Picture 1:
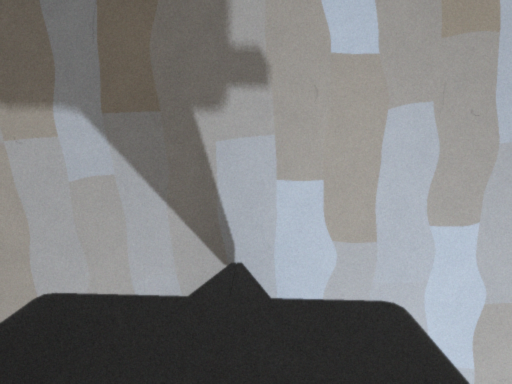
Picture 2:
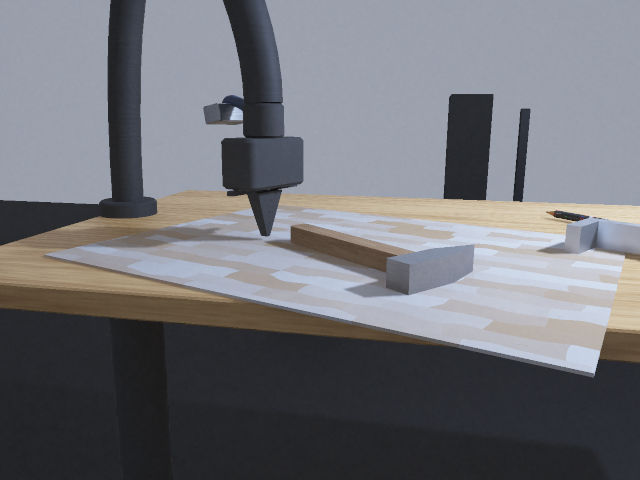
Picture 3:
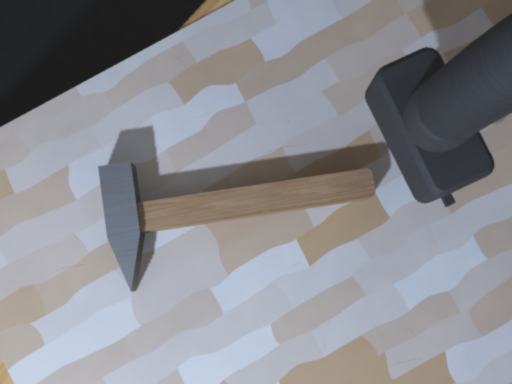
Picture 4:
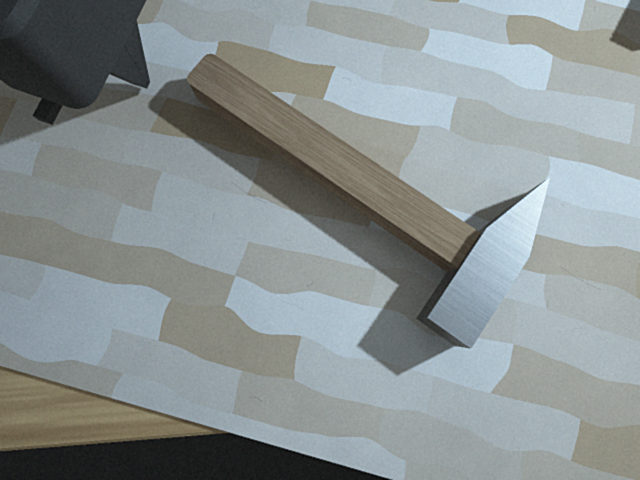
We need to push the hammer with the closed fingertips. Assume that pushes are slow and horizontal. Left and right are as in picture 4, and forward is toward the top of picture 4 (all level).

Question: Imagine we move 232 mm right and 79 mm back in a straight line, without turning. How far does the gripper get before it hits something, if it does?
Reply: About 31 mm
